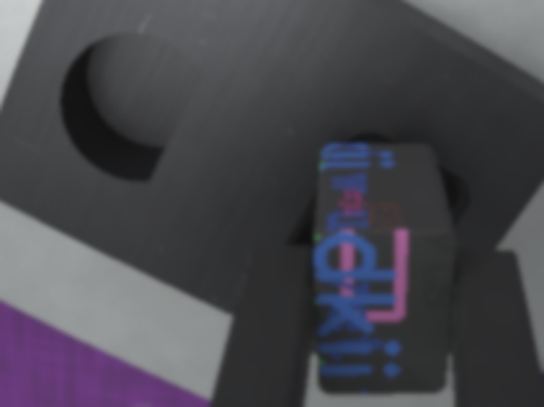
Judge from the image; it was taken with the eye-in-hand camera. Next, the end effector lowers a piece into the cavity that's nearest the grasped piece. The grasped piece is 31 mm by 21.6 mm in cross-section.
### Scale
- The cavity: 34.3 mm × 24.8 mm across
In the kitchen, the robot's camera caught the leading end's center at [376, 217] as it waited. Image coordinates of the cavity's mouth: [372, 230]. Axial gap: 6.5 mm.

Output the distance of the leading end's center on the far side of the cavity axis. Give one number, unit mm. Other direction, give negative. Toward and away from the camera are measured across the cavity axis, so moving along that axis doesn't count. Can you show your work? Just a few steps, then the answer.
Leading end at [376, 217], cavity at [372, 230]
Gap along the axis ≈ 6.5 mm
Pushed straight in, it lands at [376, 203]
Its miss has a component of 26.6 px closer to the camera
Scale that way ≈ 4.36 px/mm
Offset = 26.6 / 4.36 = 6.1 mm
So: -6.1

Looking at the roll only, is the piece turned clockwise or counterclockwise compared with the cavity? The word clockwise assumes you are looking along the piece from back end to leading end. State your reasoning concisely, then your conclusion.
Across its leading end, its midline runs from [321, 218] to [431, 217]
Matched to the cavity, that would run from [328, 193] to [423, 241]
So it's rolled about 30° counterclockwise
So: Counterclockwise

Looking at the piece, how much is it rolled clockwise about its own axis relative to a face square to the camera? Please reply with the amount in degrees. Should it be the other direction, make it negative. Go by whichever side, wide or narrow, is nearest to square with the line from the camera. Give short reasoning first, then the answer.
Across its leading end, its midline runs from [321, 218] to [431, 217]
Square to the camera, that would run from [322, 221] to [431, 213]
So it's rolled about 4° clockwise
So: 4
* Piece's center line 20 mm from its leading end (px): [380, 268]
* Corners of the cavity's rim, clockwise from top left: [361, 134], [468, 191], [382, 315], [281, 266]
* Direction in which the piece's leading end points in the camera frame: [0.02, -0.43, 0.90]
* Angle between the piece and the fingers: 6°
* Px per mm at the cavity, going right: 4.8
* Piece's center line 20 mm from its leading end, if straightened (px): [379, 269]
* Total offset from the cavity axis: 6.2 mm
